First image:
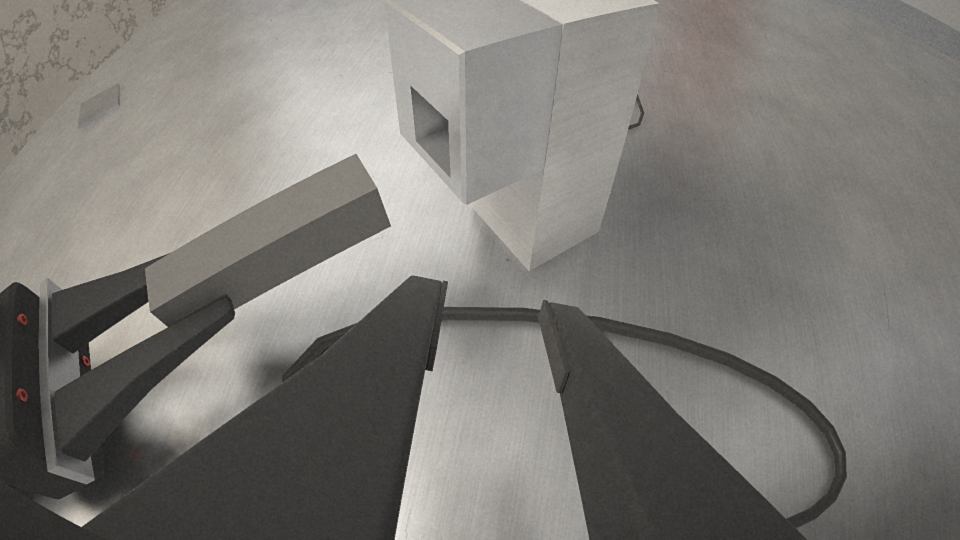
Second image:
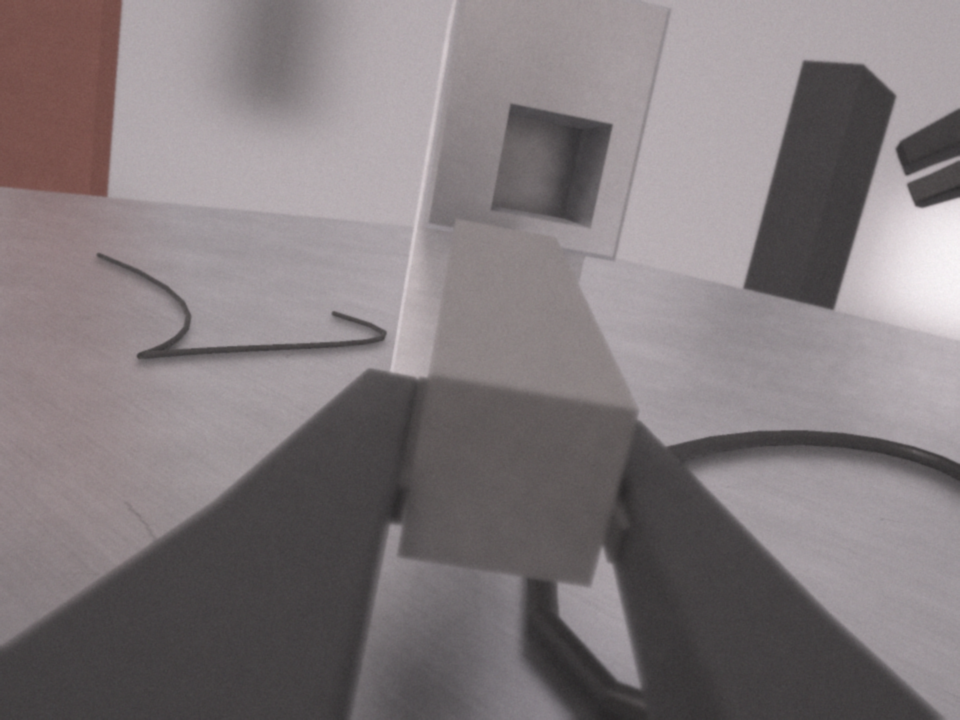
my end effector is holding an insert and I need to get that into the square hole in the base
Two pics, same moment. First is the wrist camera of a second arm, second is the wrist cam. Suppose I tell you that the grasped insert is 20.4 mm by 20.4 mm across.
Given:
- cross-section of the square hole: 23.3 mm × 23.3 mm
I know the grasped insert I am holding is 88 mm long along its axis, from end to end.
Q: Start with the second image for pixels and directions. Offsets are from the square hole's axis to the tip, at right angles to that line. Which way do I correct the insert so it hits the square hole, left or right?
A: right
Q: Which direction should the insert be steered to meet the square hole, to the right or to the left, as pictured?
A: It should be steered to the right.
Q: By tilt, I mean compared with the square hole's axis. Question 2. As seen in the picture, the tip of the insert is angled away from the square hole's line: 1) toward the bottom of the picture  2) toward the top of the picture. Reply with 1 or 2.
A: 2
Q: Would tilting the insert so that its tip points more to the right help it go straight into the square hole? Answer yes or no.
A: no
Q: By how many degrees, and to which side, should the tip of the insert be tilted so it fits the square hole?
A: 5° to the left
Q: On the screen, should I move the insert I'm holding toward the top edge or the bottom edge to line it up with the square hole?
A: top
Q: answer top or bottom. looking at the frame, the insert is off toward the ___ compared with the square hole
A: bottom
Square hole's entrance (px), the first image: (430, 131)
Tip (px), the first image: (373, 189)
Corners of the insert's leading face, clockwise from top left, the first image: (356, 153), (377, 188), (391, 226), (370, 191)
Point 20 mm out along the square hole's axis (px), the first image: (373, 155)
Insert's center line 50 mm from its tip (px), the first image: (248, 254)
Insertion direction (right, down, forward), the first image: [0.83, -0.45, 0.33]
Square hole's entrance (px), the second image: (551, 167)
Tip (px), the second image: (496, 277)
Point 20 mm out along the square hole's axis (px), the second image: (569, 168)
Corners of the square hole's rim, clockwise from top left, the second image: (510, 103), (613, 124), (590, 228), (490, 210)
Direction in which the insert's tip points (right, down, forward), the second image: [0.00, -0.33, 0.94]
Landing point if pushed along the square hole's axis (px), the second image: (487, 265)
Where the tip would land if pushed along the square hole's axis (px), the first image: (420, 168)
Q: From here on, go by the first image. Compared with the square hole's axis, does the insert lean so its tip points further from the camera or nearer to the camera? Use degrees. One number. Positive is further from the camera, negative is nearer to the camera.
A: -7
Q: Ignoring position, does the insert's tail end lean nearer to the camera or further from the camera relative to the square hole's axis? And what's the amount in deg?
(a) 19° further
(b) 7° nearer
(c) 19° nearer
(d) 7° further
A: d
